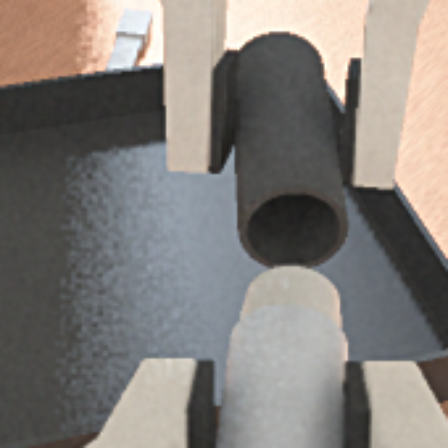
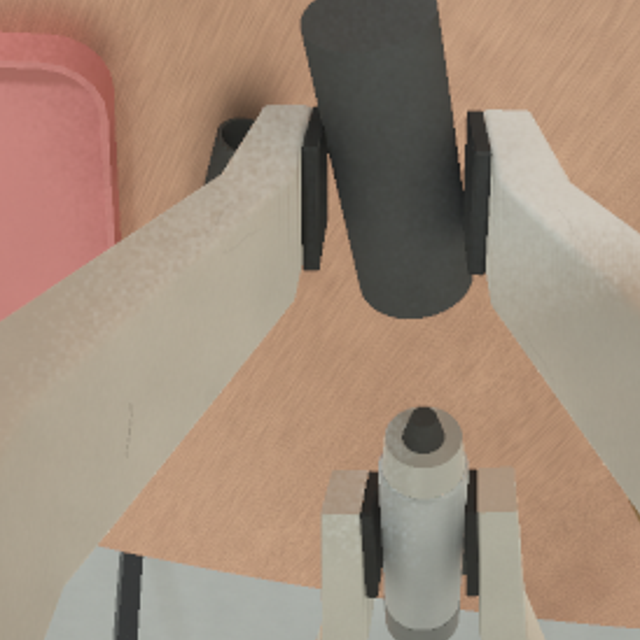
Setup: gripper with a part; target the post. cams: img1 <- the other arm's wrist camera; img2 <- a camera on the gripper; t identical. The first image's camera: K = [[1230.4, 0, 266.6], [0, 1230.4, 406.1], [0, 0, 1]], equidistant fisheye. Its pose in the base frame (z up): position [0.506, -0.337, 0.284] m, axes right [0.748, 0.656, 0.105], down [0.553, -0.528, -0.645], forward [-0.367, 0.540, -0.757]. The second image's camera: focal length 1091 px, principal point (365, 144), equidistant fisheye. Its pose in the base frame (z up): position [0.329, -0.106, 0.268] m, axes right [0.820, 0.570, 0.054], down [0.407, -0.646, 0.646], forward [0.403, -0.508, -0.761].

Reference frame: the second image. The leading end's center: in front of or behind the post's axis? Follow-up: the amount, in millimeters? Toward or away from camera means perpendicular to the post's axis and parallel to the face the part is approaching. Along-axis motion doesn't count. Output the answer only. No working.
Behind, 11.1 mm
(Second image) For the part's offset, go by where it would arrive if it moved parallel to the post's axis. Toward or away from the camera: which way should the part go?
Toward the camera
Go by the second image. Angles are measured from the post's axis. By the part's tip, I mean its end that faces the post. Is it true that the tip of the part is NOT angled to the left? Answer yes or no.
yes
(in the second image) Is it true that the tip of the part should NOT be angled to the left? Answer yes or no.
no
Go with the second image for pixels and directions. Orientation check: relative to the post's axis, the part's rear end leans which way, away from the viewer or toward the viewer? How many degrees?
Away, 0.7°
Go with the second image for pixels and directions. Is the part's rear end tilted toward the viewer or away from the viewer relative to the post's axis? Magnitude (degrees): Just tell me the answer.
Away, 0.7°
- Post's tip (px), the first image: (294, 274)
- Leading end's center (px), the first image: (293, 230)
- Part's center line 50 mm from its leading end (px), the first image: (277, 75)
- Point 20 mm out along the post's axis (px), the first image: (301, 192)
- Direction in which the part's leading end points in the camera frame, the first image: [0.05, 0.74, -0.68]
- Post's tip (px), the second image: (423, 416)
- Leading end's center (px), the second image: (416, 278)
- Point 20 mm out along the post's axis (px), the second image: (423, 343)
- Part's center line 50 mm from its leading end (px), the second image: (370, 22)
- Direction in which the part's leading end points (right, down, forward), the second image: [0.16, 0.78, 0.61]
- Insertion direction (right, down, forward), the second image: [0.04, 0.77, 0.63]
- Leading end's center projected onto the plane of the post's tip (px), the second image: (417, 367)
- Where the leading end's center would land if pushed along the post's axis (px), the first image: (284, 326)
